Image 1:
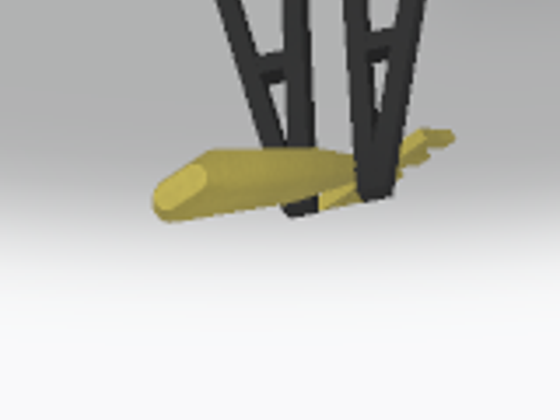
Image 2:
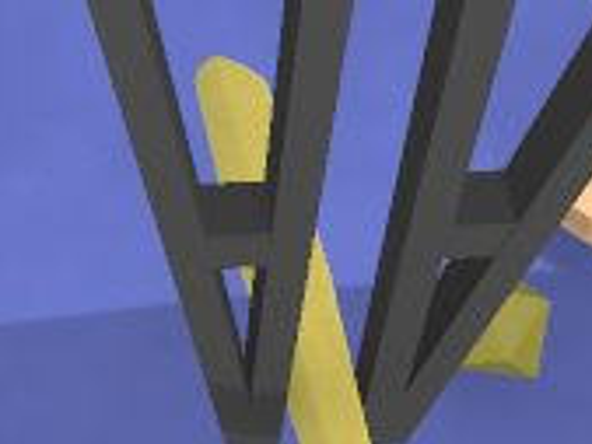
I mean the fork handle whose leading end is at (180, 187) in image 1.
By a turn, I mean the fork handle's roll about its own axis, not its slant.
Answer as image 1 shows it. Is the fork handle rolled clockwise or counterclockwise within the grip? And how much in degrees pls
counterclockwise, 22°
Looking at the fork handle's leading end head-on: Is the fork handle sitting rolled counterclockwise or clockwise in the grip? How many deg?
counterclockwise, 22°
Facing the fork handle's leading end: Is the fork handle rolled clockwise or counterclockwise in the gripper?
counterclockwise
